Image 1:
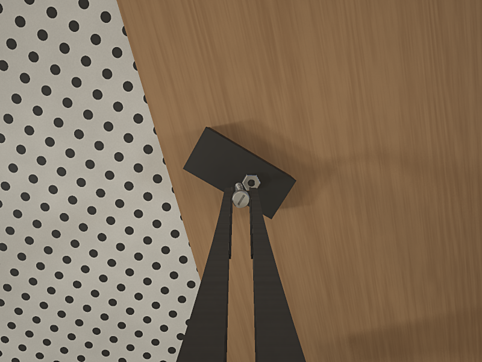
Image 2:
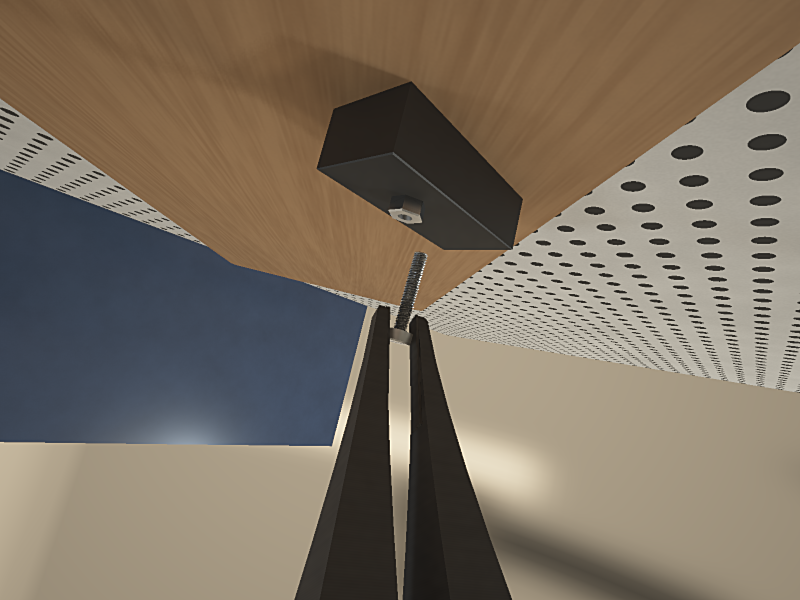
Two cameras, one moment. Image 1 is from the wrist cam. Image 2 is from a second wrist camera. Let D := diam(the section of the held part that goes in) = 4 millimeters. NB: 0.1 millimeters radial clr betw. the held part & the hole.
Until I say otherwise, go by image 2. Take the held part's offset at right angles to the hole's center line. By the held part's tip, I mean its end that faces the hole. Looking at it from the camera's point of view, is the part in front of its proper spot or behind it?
behind
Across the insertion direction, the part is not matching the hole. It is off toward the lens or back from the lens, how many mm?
Back from the lens, 2.1 mm.
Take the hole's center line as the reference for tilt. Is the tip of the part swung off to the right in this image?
Yes.
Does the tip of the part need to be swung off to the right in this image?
No.
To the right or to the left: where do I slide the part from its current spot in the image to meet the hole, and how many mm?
To the left, 6.8 mm
